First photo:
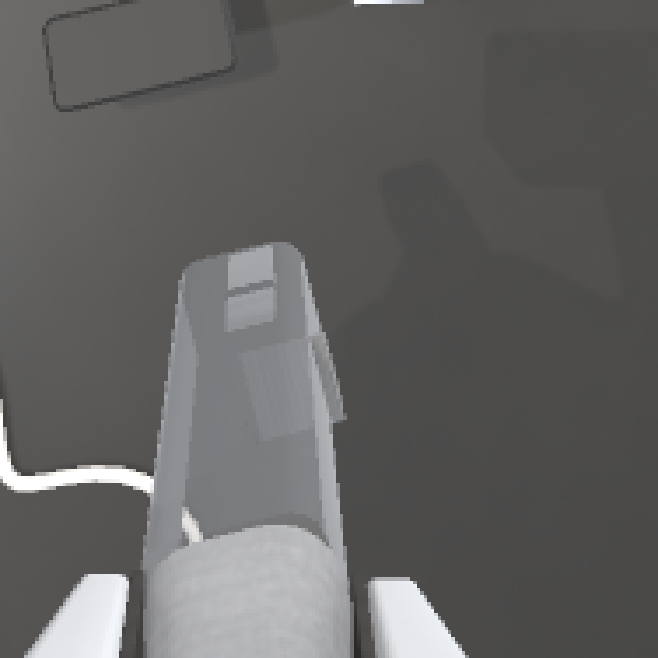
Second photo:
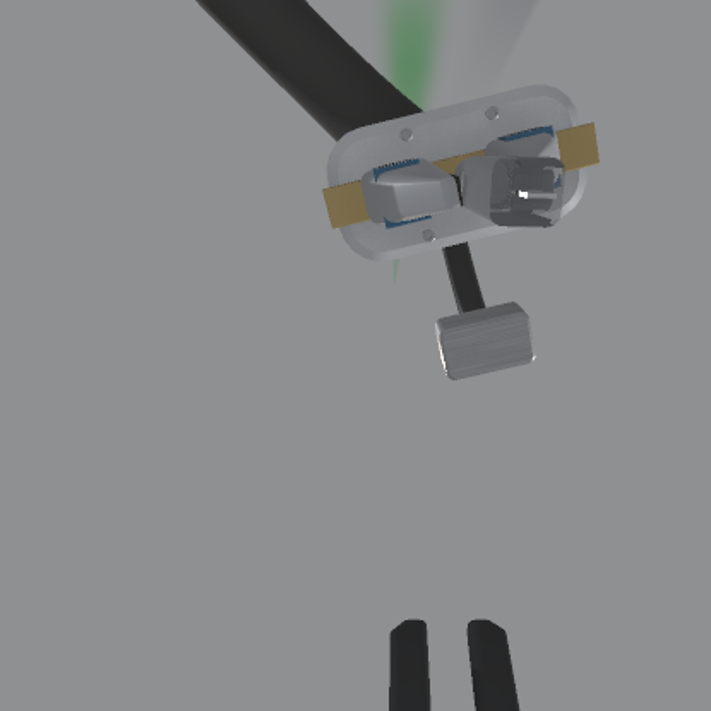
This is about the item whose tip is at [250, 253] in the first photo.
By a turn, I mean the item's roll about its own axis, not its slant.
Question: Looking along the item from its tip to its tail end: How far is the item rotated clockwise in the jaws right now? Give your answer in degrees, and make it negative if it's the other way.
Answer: 15
